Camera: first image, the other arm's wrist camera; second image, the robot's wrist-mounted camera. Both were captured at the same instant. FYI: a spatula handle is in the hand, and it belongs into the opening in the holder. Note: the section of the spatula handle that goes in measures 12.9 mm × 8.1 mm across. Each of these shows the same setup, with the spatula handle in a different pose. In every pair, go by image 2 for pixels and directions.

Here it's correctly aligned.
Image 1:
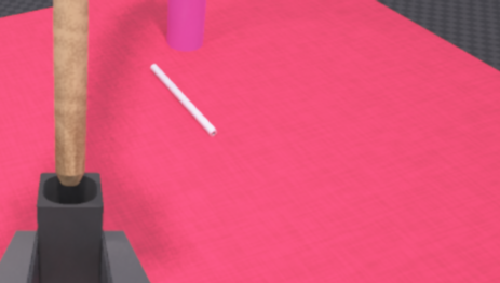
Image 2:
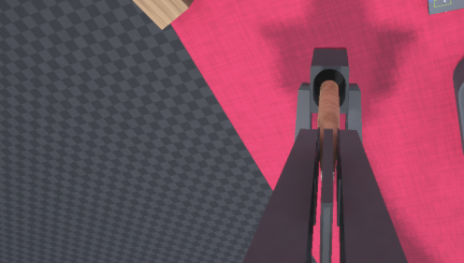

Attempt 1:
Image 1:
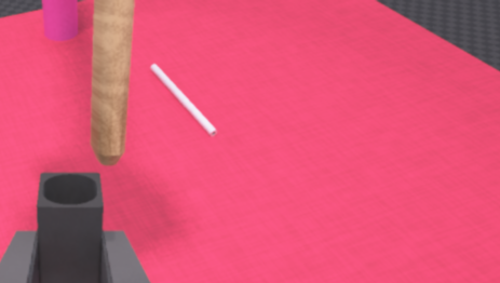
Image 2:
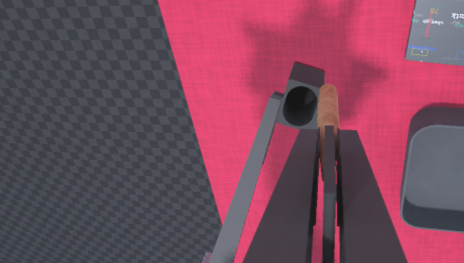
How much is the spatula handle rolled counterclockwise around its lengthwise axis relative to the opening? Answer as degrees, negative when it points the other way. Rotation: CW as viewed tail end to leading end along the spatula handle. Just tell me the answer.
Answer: 16.9
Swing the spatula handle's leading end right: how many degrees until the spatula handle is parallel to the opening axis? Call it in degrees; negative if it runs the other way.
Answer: 0.0
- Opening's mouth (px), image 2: (299, 106)
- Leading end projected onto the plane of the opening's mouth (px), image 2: (328, 93)
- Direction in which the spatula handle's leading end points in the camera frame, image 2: [0.04, -0.38, 0.92]

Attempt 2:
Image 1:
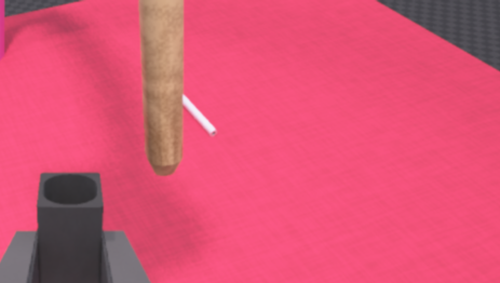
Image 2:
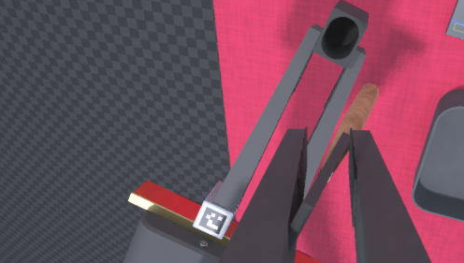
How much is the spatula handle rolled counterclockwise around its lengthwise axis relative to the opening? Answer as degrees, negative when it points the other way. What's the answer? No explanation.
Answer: 0.9
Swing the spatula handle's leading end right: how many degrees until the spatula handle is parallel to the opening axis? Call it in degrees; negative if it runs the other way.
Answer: -8.1
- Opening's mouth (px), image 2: (340, 38)
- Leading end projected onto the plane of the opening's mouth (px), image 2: (368, 87)
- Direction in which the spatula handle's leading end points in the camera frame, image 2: [0.27, -0.39, 0.88]
